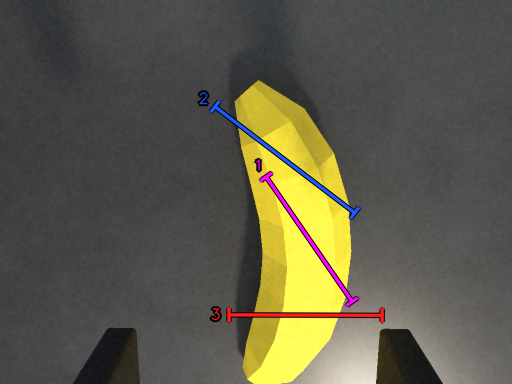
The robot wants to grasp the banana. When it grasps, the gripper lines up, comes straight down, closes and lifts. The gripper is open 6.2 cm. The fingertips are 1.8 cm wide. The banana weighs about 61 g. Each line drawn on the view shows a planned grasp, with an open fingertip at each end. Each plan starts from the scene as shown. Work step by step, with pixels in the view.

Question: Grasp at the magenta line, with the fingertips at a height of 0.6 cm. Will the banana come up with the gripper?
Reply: Open fingertips: [266, 176] and [352, 301]
Way in: a finger hits the banana at [271, 181].
Answer: No.

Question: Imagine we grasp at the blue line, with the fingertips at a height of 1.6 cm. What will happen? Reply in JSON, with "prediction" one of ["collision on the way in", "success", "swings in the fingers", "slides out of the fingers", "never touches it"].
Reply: Open fingertips: [215, 106] and [354, 212]
Way in: a finger hits the banana at [342, 235].
Answer: {"prediction": "collision on the way in"}
